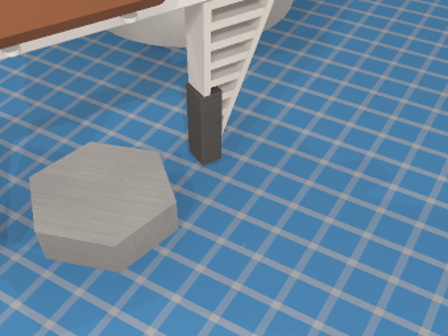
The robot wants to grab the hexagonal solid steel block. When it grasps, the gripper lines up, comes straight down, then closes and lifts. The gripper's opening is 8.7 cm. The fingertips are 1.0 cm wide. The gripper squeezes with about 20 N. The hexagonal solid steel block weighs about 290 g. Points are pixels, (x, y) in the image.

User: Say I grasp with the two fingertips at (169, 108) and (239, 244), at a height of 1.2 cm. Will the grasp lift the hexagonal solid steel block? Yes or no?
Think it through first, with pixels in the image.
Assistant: Way in: clear.
Between the pads: nothing. They close 0.9 cm to the side of it.
Answer: No
